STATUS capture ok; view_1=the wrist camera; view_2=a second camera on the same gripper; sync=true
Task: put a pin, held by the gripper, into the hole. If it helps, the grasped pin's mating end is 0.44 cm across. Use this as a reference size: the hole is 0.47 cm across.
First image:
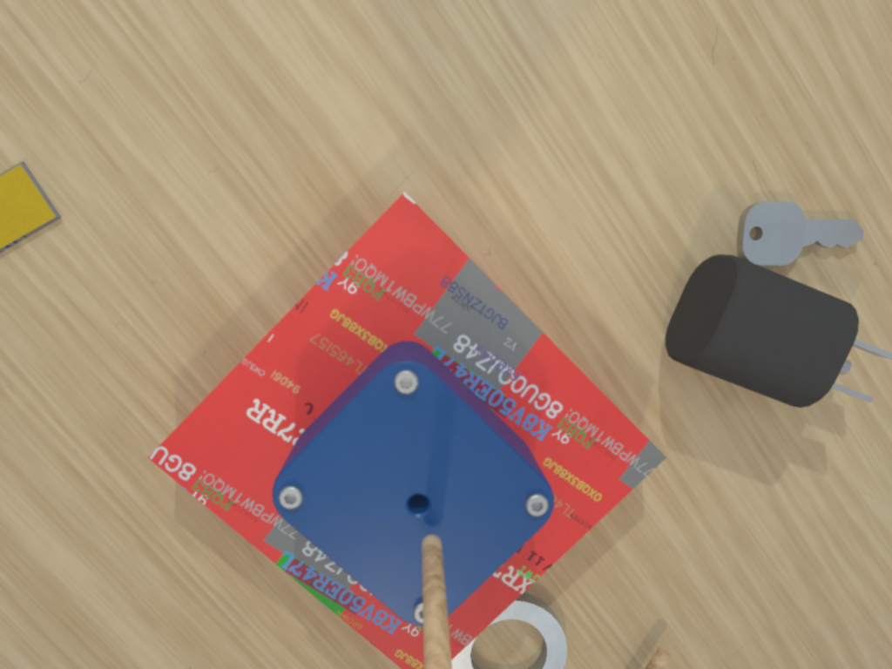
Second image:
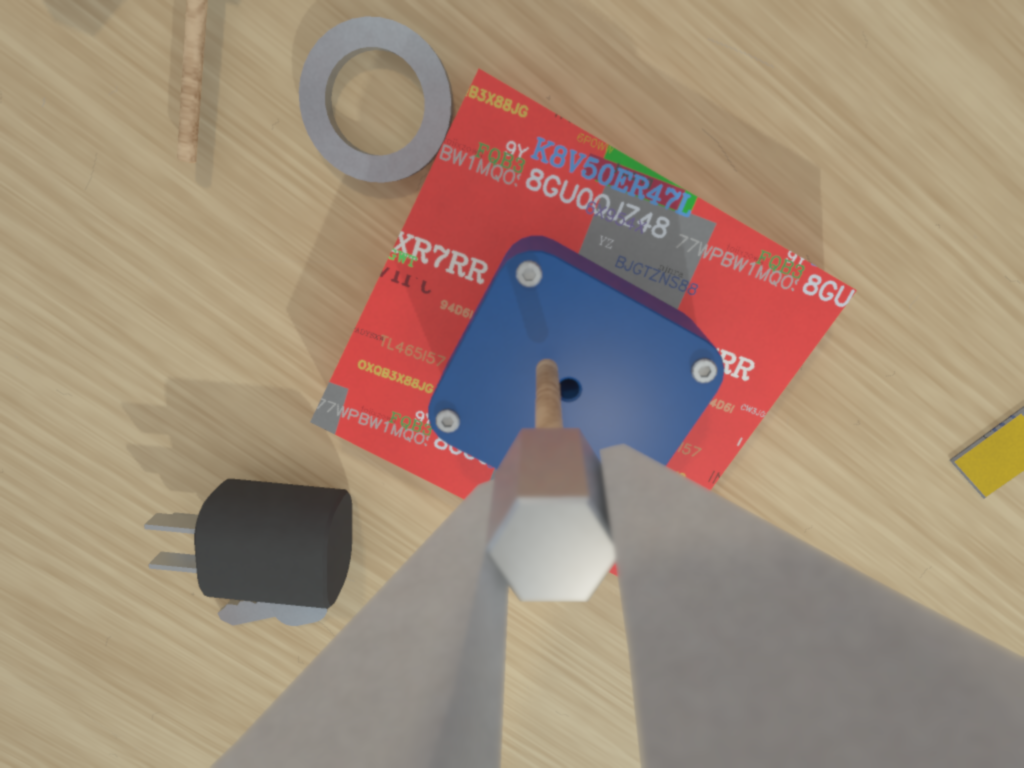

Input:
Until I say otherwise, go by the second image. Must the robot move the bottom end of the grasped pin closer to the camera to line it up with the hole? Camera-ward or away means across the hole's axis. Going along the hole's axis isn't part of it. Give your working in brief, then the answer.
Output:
The second image: tip at (547, 368), hole at (568, 389)
The first image: tip at (431, 543), hole at (418, 505)
Let g be the gap along the axis, d the offset away from the second image's camera, and s the offset to the right in the second image
s ≈ -4.2 mm
In the second image it looks -4.6 mm out along the axis: 0.34 g + 0.94 d + 0.04 s = -4.6
In the first image it looks 8.2 mm out along the axis: 0.43 g - 0.88 d - 0.21 s = 8.2
Solving: g = 4.2 mm, d = -6.2 mm
Answer: no
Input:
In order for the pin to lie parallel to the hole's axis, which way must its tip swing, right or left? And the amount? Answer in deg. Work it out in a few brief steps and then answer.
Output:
Tip at (547, 368)
50 mm back along its center line: (551, 481)
If it were straight, that would be at (547, 483)
The difference has a component of 3.4 px right
At about 7.56 px/mm, that's 3.4 / 7.56 = 0.4 mm
Its rear end leans asin(0.4 / 50) = 0° that way
Answer: 0 degrees
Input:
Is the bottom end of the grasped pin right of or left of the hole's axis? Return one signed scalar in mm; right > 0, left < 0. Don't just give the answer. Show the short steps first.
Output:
Tip at (547, 368), hole at (568, 389)
Gap along the axis ≈ 4.2 mm
Pushed straight in, it lands at (546, 362)
Its miss has a component of 20.1 px left
Scale that way ≈ 4.79 px/mm
Offset = 20.1 / 4.79 = 4.2 mm
Answer: -4.2
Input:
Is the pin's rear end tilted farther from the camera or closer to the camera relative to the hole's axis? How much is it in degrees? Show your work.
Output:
If it were straight, the pin would be seen about 18° from end-on
It's seen about 17° from end-on
Its rear end leans 18 - 17 = 1° closer to the camera, so its tip points farther from the camera
Answer: closer, 1 degree
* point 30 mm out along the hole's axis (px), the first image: (420, 583)
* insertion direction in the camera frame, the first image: [-0.06, -0.17, 0.98]
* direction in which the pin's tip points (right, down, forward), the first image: [-0.05, -0.17, 0.98]
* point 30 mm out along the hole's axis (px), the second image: (574, 449)
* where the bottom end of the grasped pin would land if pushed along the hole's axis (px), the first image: (430, 533)
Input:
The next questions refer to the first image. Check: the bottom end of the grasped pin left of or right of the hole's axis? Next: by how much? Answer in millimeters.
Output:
right, 2.5 mm
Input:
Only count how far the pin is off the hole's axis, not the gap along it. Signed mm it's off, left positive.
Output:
-2.5 mm
